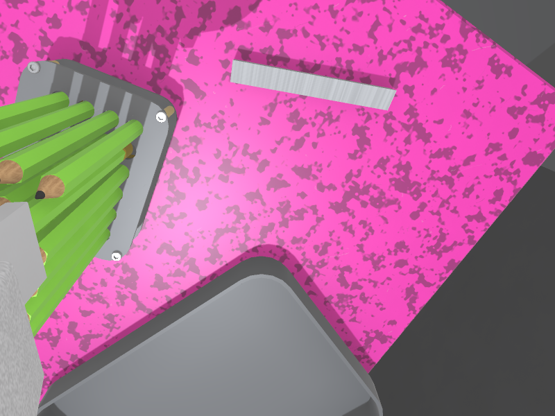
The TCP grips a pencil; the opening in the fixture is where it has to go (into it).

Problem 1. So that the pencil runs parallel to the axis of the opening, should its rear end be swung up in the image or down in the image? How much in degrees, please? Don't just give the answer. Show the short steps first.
Leading end at (124, 147)
50 mm back along its center line: (90, 173)
If it were straight, that would be at (92, 173)
The difference has a component of 0.3 px down in the image
At about 2.32 px/mm, that's 0.3 / 2.32 = 0.1 mm
Its rear end leans asin(0.1 / 50) = 0° that way
So: 0 degrees
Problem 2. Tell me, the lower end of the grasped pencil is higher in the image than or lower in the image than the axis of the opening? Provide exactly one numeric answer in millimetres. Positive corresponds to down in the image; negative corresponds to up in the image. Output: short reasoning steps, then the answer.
Leading end at (124, 147), opening at (127, 150)
Gap along the axis ≈ 5.4 mm
Pushed straight in, it lands at (127, 145)
Its miss has a component of 5.6 px up in the image
Scale that way ≈ 1.85 px/mm
Offset = 5.6 / 1.85 = 3.0 mm
So: -3.0
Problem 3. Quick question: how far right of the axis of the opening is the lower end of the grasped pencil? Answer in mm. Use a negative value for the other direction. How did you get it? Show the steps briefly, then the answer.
Leading end at (124, 147), opening at (127, 150)
Gap along the axis ≈ 5.4 mm
Pushed straight in, it lands at (127, 145)
Its miss has a component of 1.1 px right
Scale that way ≈ 1.89 px/mm
Offset = 1.1 / 1.89 = 0.6 mm
So: 0.6
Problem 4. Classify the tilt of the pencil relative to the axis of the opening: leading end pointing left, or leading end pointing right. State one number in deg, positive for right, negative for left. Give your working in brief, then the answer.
Leading end at (124, 147)
50 mm back along its center line: (90, 173)
If it were straight, that would be at (92, 173)
The difference has a component of 2.8 px left
At about 2.42 px/mm, that's 2.8 / 2.42 = 1.2 mm
Its rear end leans asin(1.2 / 50) = 1° that way, so its leading end points right
So: 1
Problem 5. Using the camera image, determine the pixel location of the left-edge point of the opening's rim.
(118, 151)
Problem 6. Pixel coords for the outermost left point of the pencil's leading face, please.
(118, 147)
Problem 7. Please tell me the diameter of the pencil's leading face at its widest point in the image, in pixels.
14
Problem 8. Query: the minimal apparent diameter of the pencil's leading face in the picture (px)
12
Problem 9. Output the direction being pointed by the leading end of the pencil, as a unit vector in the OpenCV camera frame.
[-0.03, -0.35, 0.94]
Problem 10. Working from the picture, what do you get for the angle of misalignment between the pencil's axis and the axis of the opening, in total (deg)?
1
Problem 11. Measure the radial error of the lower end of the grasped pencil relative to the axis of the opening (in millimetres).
3.1
